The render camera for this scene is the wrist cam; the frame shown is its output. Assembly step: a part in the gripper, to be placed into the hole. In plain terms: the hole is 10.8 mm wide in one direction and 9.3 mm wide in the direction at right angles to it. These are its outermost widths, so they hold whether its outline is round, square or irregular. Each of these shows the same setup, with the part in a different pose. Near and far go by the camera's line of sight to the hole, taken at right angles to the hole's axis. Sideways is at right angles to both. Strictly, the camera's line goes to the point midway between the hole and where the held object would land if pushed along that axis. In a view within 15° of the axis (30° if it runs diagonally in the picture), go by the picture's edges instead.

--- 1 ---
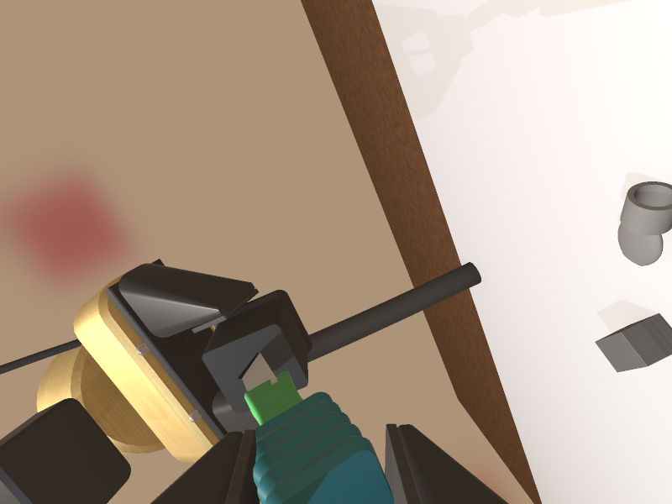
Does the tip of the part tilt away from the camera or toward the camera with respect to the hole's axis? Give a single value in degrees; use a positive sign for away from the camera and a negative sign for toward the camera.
16
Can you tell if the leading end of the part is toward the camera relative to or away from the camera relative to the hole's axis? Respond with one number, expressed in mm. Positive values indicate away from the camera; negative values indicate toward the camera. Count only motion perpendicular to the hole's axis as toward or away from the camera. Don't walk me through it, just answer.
-2
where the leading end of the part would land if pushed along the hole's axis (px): (257, 365)

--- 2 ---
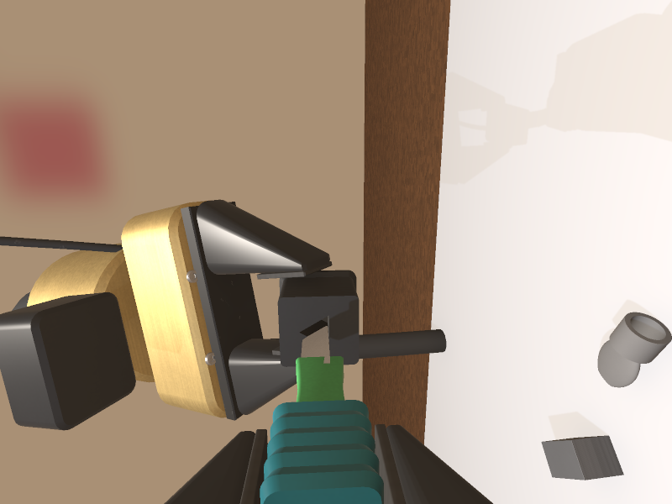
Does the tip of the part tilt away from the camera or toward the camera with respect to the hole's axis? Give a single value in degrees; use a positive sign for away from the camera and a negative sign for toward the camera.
0
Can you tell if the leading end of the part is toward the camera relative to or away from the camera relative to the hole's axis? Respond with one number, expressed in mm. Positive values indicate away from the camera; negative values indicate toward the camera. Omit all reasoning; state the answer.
0
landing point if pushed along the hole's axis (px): (319, 331)

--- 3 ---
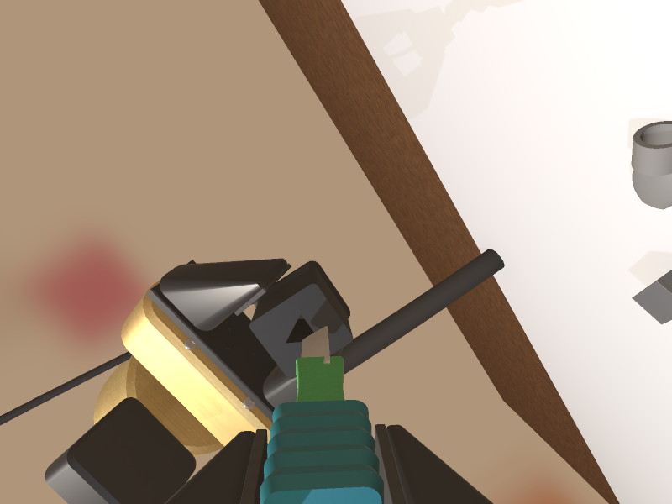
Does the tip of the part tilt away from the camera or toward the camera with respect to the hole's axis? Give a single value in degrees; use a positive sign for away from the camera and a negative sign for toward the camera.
-1
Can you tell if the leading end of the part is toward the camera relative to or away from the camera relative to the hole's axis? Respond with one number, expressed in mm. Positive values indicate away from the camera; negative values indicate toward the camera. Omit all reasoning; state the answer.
0
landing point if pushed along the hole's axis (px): (318, 331)

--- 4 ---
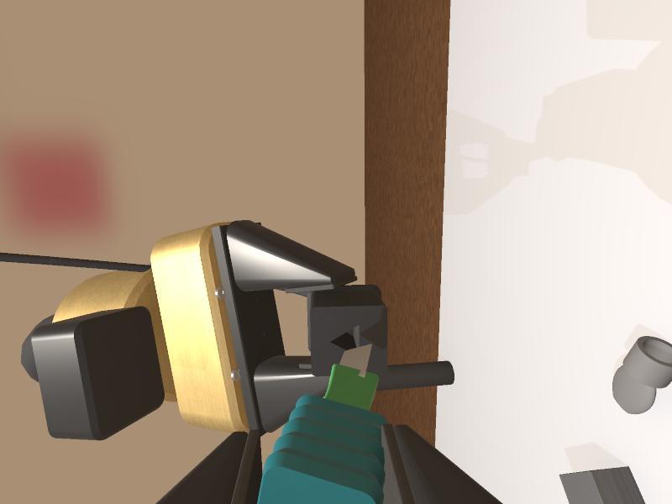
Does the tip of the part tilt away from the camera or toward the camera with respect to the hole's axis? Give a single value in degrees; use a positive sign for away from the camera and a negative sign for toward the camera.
3
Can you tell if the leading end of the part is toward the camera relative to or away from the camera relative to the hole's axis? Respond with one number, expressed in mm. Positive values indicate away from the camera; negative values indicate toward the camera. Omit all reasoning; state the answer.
2
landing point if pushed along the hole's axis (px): (358, 343)

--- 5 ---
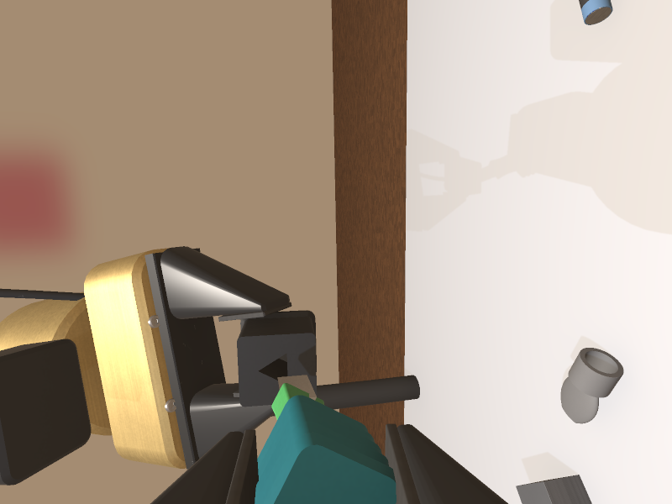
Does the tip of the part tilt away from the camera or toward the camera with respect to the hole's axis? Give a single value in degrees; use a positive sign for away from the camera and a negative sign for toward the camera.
8
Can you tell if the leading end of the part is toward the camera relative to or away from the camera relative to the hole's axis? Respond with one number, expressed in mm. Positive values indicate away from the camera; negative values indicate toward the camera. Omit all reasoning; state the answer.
1
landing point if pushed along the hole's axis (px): (291, 371)

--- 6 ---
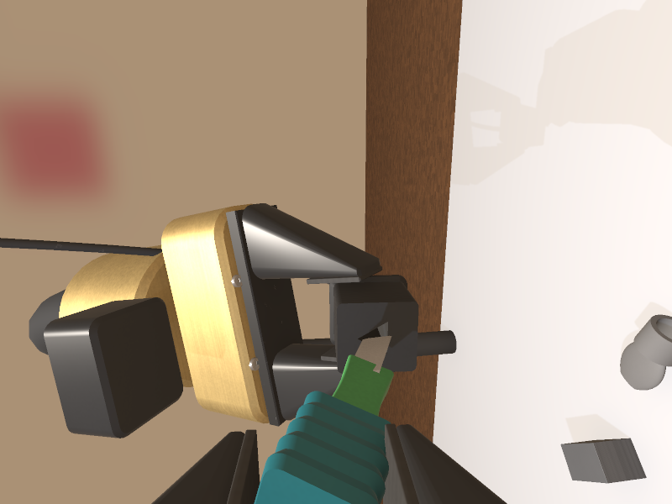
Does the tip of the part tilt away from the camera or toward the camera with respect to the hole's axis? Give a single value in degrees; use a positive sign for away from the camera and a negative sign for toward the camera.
8
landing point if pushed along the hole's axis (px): (378, 338)

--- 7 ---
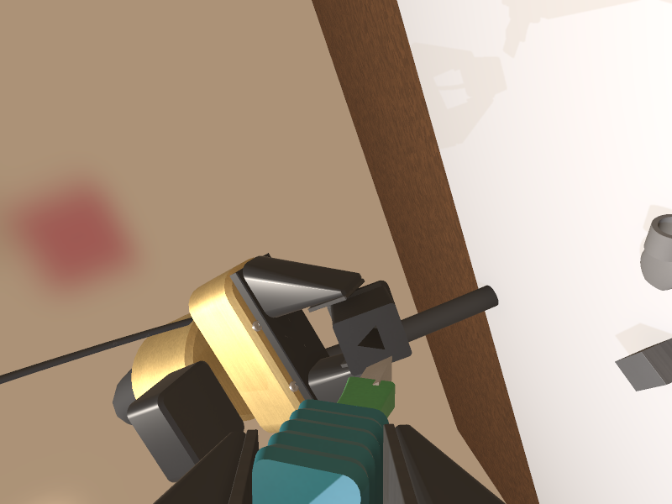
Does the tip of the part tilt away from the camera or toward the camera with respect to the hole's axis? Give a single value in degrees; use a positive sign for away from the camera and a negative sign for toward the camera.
16
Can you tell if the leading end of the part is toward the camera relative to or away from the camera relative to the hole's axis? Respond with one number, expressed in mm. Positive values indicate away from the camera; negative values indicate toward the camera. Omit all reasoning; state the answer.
-6
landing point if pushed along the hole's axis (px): (370, 326)

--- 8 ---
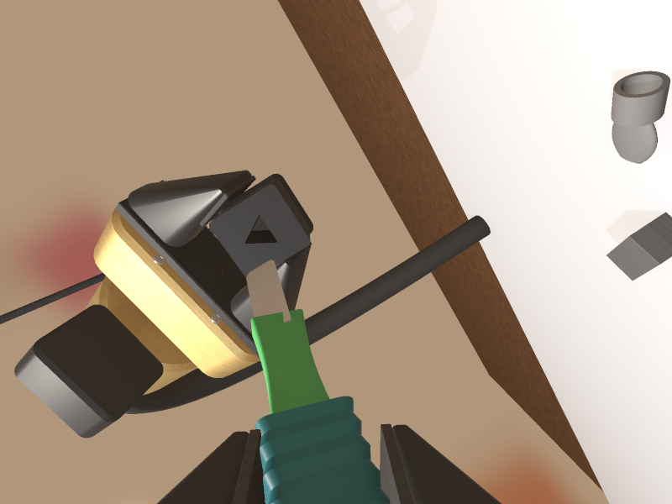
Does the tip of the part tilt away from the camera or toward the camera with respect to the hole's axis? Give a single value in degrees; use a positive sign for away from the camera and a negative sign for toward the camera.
-17
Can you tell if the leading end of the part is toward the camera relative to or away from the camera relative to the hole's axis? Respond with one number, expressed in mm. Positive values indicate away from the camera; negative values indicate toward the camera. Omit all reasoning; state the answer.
3
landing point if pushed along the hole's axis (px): (270, 248)
